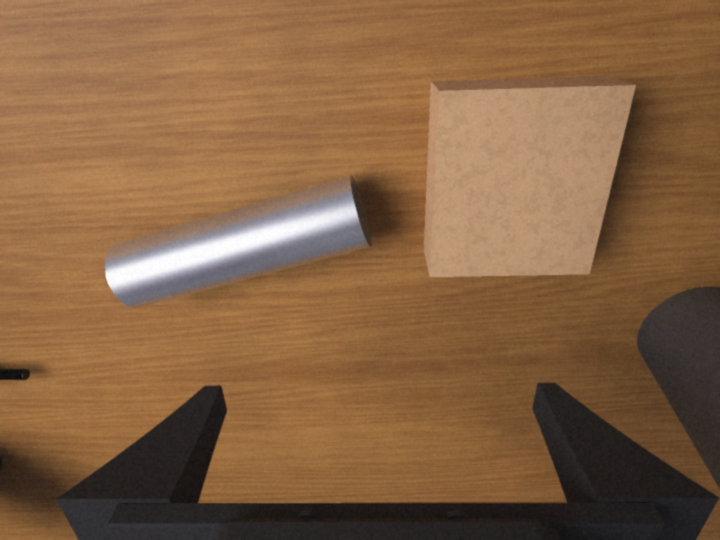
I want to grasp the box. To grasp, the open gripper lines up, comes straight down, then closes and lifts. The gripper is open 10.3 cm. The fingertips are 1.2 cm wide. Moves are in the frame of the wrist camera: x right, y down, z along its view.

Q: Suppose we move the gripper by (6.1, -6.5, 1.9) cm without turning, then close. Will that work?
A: No.

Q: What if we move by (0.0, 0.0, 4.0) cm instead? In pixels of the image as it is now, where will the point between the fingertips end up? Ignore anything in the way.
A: (374, 370)

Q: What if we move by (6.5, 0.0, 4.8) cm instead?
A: (522, 366)

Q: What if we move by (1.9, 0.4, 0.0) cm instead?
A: (435, 409)

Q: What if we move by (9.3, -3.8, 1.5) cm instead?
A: (632, 280)
